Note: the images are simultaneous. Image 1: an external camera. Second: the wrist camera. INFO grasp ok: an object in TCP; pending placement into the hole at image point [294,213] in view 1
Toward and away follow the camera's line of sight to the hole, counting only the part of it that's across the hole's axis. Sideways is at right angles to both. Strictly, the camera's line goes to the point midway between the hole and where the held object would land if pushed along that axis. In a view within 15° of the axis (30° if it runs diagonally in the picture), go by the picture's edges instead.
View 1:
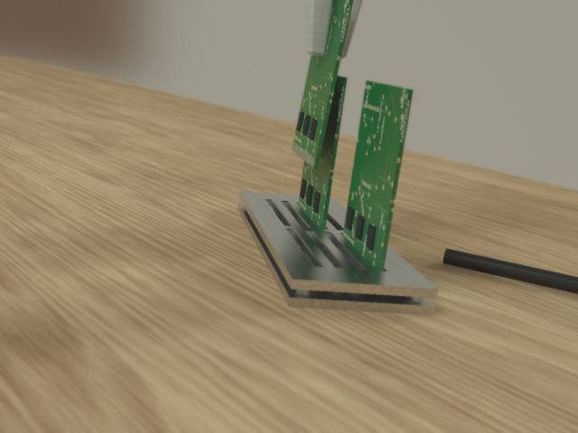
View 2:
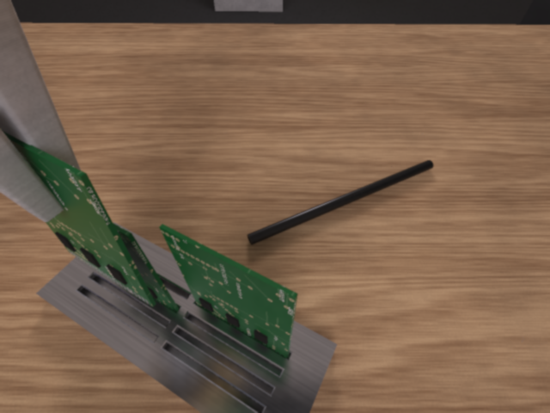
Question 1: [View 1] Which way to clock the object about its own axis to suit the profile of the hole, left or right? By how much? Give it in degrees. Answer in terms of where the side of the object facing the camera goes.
1 degree right

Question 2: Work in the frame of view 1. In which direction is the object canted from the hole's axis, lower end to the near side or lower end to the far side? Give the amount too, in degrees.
0 degrees

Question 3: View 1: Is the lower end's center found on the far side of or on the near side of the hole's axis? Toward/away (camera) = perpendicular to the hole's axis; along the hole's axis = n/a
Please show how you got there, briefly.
View 1: lower end at (303, 158), hole at (294, 213)
View 2: lower end at (110, 276), hole at (127, 298)
Let g be the gap along the axis, d the offset away from view 1's camera, and s the offset to the right in view 1
s ≈ 0.7 mm
In view 1 it looks 23.6 mm out along the axis: 0.98 g + 0.21 d = 23.6
In view 2 it looks 11.1 mm out along the axis: 0.54 g + 0.84 d - 0.02 s = 11.1
Solving: g = 24.6 mm, d = -2.6 mm
So: Near side

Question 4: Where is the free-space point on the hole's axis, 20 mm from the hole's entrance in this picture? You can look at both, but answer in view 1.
(300, 168)

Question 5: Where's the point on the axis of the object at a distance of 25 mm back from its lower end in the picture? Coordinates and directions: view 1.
(315, 101)

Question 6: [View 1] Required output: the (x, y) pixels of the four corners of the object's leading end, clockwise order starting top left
(291, 149), (295, 150), (317, 169), (313, 168)

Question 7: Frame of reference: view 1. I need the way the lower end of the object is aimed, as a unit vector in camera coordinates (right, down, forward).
[-0.20, 0.96, 0.21]

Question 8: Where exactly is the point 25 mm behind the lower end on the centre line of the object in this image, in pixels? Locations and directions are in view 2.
(85, 240)

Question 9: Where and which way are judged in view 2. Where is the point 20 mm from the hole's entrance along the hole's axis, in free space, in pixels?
(109, 279)

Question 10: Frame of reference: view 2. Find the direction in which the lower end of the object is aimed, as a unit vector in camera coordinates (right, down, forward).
[-0.05, 0.68, 0.74]

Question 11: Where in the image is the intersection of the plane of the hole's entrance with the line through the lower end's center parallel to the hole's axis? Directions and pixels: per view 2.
(131, 300)

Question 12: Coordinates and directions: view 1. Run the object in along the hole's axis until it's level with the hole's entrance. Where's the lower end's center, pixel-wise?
(296, 214)
